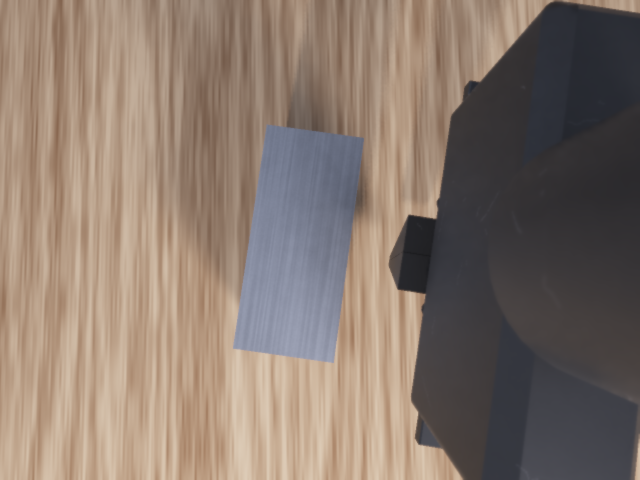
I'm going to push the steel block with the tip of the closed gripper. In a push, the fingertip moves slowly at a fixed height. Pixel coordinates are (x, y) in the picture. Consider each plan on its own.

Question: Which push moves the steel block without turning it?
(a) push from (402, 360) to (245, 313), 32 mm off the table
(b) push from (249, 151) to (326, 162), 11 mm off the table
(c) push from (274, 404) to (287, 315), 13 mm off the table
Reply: (c)

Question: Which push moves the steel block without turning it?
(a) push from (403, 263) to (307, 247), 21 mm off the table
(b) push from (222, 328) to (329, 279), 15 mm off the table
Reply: (a)

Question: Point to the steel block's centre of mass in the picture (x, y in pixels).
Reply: (302, 245)
